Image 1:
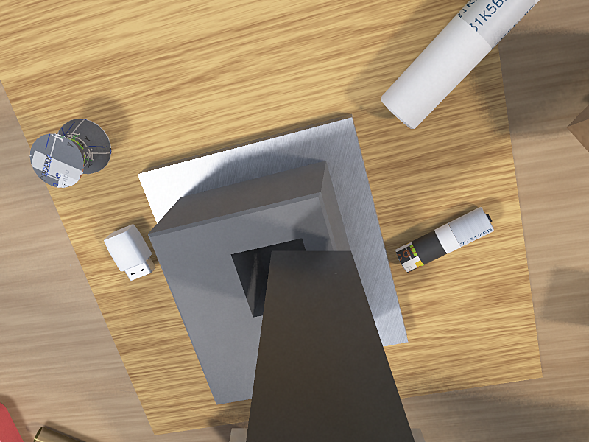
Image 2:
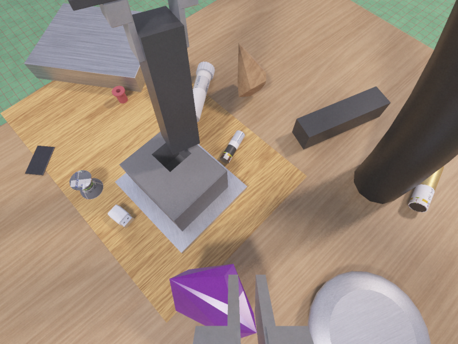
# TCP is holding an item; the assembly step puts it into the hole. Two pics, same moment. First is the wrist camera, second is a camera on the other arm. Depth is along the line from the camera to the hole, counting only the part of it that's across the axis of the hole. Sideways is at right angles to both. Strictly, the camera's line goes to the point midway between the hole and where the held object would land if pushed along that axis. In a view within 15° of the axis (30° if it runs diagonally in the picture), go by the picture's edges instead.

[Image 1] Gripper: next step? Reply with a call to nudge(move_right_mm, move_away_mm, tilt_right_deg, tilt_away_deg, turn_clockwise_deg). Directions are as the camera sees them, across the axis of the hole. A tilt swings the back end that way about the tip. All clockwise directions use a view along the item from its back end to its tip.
nudge(-15.5, 6.7, -4, 8, -16)
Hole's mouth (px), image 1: (276, 279)
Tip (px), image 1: (311, 288)
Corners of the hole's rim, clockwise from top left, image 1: (230, 254), (302, 238), (321, 303), (253, 317)
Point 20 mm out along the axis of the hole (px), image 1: (270, 301)
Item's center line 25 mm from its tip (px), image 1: (312, 311)
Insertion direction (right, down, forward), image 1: [0.10, -0.36, 0.93]
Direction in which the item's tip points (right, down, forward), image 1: [0.00, -0.24, 0.97]
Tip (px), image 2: (180, 139)
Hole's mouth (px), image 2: (171, 153)
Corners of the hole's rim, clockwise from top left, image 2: (151, 154), (172, 136), (191, 153), (170, 172)
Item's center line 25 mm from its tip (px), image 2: (177, 124)
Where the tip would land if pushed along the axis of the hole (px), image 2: (182, 145)
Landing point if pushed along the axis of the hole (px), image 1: (313, 273)
